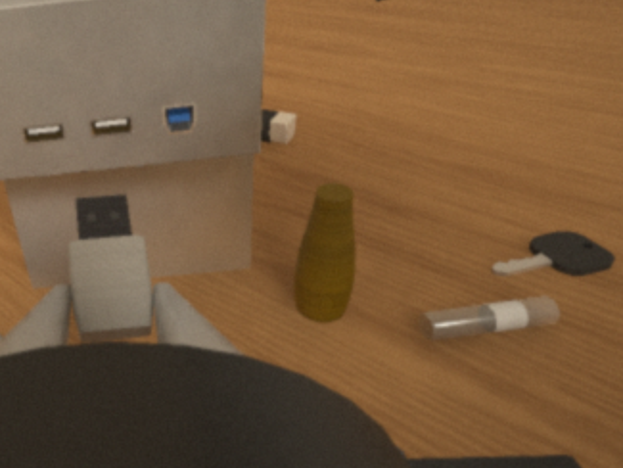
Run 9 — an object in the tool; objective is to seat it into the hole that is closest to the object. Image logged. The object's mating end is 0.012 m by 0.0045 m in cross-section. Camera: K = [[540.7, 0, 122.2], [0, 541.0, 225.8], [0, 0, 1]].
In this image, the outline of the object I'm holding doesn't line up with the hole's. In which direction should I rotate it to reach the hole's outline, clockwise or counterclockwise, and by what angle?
Counterclockwise, 6.4°.
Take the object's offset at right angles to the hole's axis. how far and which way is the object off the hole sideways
2.3 mm left
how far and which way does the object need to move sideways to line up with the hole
2.3 mm right
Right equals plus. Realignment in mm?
2.3 mm
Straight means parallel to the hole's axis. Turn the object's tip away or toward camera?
away
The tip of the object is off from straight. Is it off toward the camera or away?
toward
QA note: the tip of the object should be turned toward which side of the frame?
Right
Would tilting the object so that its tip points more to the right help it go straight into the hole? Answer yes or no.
yes
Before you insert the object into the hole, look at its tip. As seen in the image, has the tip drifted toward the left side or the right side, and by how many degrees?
The left side, 6.9 degrees
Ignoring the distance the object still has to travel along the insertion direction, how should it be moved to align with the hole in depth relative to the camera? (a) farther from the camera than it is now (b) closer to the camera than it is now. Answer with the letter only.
a
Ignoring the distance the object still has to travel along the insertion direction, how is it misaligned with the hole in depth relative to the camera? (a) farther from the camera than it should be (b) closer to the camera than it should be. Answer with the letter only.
b
